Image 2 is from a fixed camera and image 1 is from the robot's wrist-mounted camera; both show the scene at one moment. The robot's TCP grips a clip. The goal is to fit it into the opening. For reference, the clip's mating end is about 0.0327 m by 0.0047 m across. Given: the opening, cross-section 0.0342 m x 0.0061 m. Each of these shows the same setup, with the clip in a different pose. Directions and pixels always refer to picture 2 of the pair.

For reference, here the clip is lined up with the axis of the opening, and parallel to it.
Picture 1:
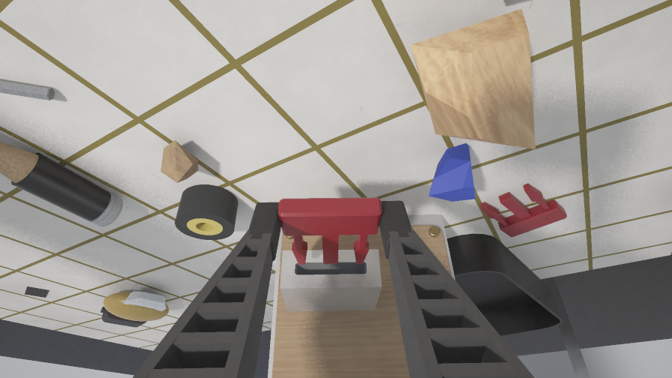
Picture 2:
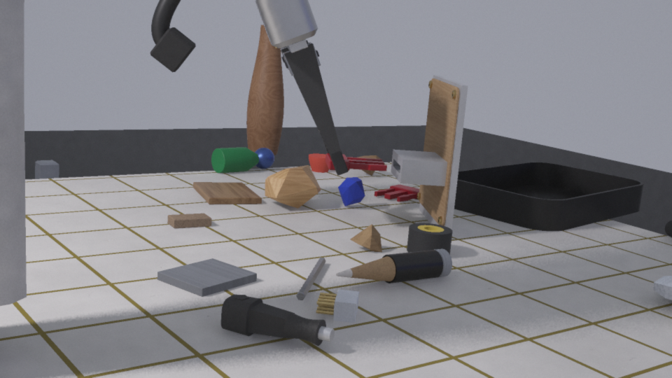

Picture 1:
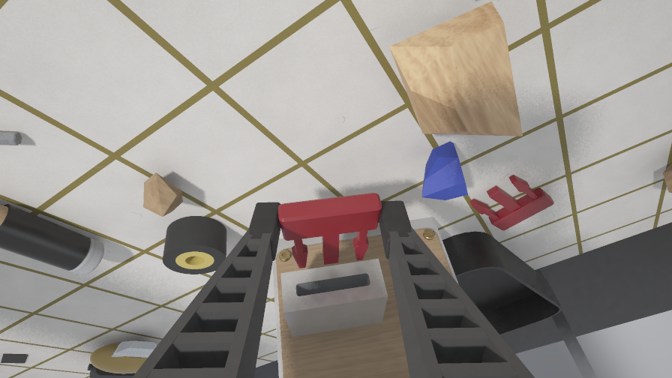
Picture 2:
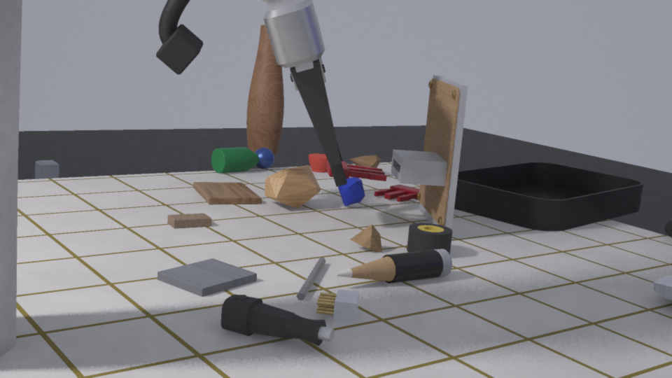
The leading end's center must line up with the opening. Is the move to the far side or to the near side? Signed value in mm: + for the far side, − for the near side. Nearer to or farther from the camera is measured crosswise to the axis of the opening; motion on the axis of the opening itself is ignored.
-1.8
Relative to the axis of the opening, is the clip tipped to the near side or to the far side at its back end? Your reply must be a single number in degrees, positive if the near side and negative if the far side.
0
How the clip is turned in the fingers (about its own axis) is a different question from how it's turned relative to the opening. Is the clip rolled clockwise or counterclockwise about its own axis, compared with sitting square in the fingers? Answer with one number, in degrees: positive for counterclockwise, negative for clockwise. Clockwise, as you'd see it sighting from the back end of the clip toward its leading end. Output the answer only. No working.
7
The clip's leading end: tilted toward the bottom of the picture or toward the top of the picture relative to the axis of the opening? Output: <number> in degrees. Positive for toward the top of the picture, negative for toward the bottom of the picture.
-3
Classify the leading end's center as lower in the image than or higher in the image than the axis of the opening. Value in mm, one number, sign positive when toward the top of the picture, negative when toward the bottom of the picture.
-7.9
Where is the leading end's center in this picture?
(384, 174)
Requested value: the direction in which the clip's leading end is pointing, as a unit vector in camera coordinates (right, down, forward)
[0.99, 0.12, 0.10]
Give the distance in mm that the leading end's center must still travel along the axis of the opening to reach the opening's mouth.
9.4 mm
